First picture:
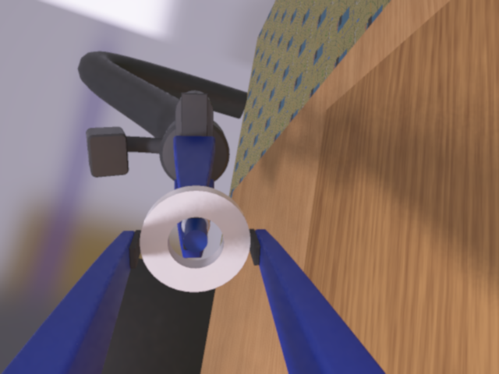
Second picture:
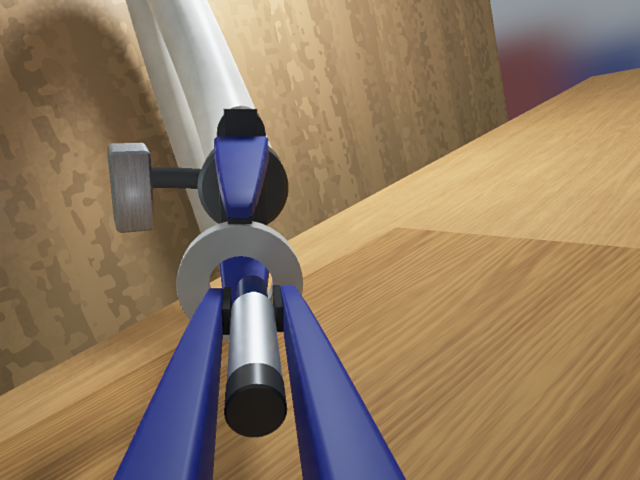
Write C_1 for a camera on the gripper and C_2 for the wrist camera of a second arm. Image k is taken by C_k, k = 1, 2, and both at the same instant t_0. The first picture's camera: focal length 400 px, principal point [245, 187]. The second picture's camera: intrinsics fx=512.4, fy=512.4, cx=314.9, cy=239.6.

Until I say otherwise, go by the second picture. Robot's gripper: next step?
It's lined up and straight, so guide it straight on.

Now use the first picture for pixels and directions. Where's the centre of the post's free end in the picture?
[195, 241]

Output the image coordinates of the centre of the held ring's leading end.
[196, 235]

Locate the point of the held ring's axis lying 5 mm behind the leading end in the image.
[196, 240]

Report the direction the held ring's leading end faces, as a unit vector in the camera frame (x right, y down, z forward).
[-0.12, -0.28, 0.95]

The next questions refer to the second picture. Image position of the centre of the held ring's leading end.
[240, 286]

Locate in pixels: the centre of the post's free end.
[252, 289]

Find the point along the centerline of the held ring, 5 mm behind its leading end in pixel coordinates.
[240, 281]

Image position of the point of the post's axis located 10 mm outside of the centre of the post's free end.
[251, 278]

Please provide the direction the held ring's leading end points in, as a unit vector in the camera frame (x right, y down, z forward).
[0.13, 0.29, -0.95]

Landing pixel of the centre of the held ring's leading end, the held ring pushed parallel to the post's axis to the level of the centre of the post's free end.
[240, 289]

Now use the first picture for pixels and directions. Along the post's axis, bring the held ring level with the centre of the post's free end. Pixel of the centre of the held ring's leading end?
[196, 233]
